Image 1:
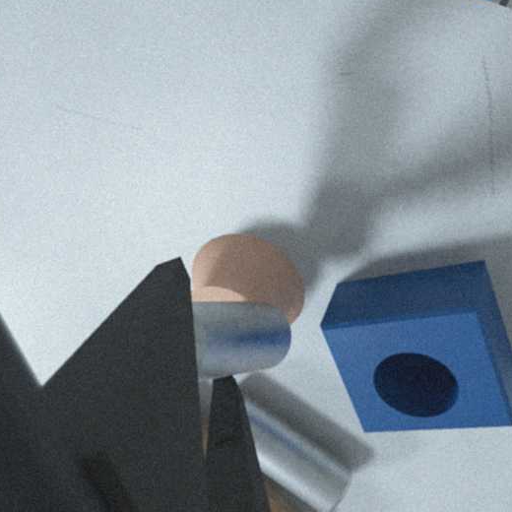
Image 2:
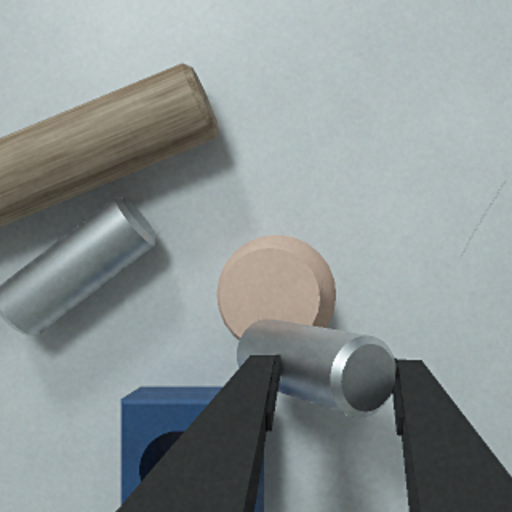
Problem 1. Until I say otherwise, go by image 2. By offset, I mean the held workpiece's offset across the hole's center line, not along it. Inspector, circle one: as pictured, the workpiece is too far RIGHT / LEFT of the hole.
Right
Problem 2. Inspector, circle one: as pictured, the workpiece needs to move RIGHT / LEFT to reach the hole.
Left
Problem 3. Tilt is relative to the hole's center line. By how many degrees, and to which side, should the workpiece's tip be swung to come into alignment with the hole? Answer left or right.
34.6 degrees, right
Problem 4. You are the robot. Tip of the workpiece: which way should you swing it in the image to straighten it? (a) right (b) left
a
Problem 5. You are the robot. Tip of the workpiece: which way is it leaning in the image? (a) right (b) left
b
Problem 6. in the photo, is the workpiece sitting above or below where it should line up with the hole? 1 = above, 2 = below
1
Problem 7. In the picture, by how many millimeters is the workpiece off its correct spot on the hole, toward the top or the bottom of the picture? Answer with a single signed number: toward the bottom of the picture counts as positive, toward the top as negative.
-34 mm
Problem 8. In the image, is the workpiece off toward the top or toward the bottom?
Top
